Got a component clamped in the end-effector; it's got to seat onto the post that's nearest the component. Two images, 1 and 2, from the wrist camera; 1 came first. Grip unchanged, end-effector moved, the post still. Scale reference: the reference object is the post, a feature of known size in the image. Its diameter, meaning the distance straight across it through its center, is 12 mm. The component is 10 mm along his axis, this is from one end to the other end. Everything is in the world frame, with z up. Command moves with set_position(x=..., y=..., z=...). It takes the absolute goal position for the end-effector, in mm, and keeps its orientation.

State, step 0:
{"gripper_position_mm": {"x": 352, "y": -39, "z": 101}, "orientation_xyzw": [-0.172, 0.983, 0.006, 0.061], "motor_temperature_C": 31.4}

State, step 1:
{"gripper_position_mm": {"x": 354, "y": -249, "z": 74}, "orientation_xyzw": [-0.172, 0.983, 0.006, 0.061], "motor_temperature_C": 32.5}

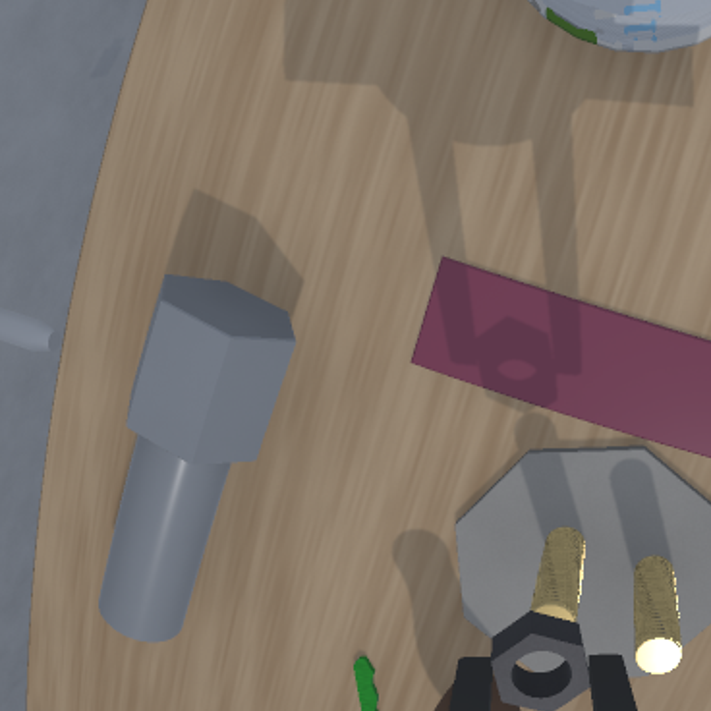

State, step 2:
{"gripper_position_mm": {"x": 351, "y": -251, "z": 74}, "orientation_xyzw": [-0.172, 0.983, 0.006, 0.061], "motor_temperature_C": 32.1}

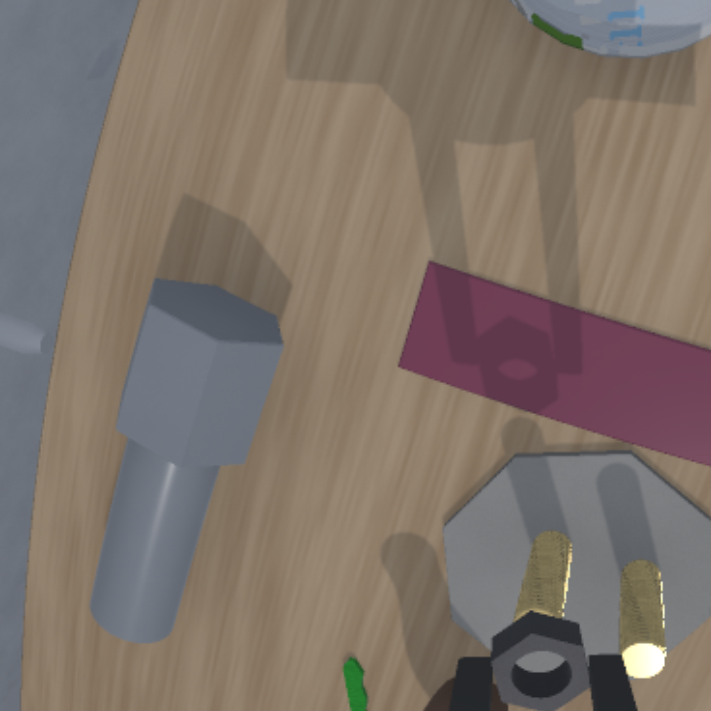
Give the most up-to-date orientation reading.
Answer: [-0.172, 0.983, 0.006, 0.061]
